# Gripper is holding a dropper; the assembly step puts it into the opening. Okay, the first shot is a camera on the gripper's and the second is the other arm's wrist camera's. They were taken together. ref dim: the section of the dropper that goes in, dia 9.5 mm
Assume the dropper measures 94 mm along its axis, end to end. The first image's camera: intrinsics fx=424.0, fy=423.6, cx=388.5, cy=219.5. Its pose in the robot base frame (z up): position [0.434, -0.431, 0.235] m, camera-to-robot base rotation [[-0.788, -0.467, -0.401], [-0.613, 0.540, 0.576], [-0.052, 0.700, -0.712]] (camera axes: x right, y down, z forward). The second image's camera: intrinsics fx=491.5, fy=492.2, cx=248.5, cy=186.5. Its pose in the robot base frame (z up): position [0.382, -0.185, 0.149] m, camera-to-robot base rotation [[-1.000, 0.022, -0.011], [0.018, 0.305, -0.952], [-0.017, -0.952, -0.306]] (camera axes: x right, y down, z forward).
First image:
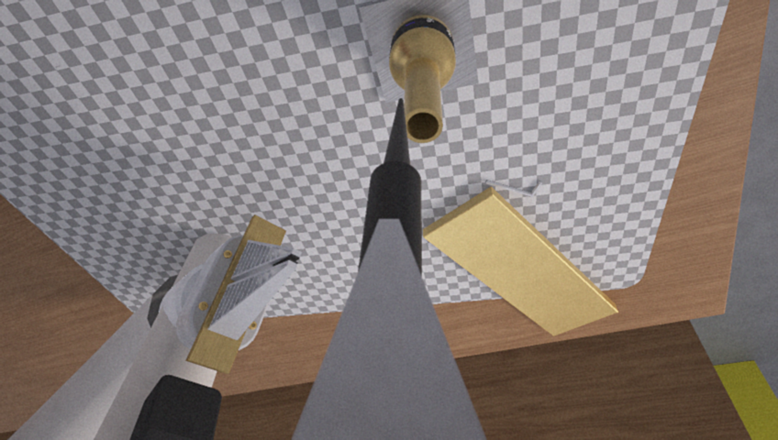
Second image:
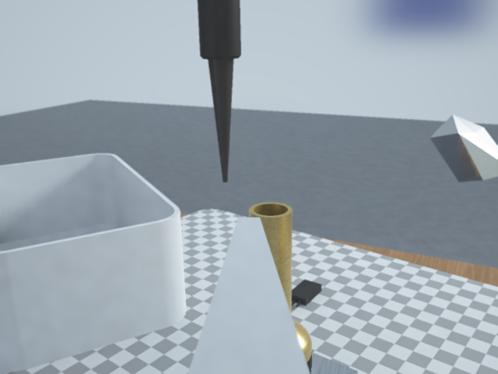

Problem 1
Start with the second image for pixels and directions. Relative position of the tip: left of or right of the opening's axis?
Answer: Left
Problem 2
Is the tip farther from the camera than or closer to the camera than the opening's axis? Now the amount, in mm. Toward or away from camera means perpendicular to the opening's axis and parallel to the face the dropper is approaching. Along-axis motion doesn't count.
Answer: Farther, 7 mm
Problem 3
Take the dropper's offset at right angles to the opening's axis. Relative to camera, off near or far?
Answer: Far
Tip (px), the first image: (400, 100)
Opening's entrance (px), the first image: (422, 126)
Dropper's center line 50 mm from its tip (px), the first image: (395, 187)
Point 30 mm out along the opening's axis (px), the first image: (423, 171)
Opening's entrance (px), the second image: (270, 209)
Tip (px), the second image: (225, 181)
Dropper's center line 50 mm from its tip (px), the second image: (220, 48)
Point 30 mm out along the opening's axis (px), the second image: (270, 131)
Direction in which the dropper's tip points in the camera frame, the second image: [0.02, 0.95, 0.30]
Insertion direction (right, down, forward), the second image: [0.02, 0.95, 0.31]
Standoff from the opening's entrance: 9 mm
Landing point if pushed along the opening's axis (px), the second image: (226, 203)
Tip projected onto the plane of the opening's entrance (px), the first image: (401, 88)
